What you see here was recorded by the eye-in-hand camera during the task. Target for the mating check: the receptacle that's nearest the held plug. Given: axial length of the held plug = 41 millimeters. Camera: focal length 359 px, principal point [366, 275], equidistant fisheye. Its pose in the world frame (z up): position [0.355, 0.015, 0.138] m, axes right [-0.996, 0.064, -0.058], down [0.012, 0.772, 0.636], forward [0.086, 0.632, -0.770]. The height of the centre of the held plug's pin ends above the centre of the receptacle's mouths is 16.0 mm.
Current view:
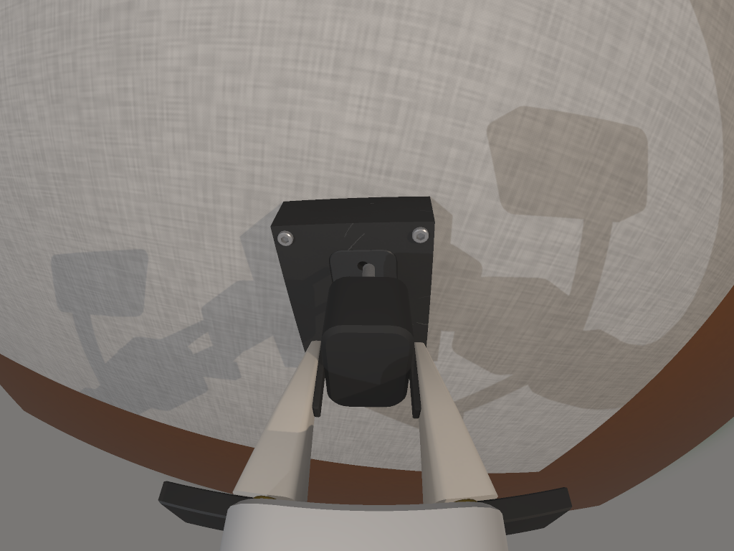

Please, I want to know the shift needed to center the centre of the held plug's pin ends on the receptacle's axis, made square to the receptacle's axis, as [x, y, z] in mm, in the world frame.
[3.2, 11.1, 0.0]
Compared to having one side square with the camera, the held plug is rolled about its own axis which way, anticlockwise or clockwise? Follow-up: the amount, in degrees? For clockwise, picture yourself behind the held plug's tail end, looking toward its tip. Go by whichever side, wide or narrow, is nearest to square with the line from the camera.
0°
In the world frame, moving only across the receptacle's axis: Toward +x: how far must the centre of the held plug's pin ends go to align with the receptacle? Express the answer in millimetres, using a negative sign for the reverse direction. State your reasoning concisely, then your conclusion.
Move to the right ≈ -1.7 mm, along [-0.99, 0.13, 0.00]
Move further from the camera ≈ 11.4 mm, along [0.13, 0.99, 0.00]
x: -1.7 × -0.99 + 11.4 × 0.13 = 3.2 mm
=> 3.2
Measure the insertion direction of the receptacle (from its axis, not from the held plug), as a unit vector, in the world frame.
[0.00, 0.00, -1.00]
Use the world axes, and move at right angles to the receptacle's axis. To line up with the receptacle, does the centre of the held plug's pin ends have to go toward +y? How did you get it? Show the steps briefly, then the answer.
Move to the right ≈ -1.7 mm, along [-0.99, 0.13, 0.00]
Move further from the camera ≈ 11.4 mm, along [0.13, 0.99, 0.00]
y: -1.7 × 0.13 + 11.4 × 0.99 = 11.1 mm
=> yes
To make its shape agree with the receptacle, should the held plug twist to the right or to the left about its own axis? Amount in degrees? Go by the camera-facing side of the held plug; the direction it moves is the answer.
left, 4°
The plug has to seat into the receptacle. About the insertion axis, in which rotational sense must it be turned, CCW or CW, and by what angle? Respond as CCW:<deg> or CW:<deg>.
CCW:4
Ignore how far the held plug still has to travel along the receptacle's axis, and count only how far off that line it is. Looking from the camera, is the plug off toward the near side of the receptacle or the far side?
Near side
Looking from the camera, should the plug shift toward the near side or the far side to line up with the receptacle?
Far side
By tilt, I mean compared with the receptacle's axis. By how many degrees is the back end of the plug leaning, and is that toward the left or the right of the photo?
2°, toward the right.
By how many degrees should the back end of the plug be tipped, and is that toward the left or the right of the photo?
2°, toward the left.
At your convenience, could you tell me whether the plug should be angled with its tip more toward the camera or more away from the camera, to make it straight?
Toward
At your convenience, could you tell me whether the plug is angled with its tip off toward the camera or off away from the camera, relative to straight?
Away
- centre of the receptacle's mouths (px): [364, 283]
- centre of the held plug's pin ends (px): [368, 288]
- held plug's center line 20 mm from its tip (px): [367, 325]
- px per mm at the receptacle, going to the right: 2.3
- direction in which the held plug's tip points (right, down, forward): [0.01, -0.58, 0.81]
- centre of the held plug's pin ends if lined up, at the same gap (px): [362, 309]
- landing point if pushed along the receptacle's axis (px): [370, 262]
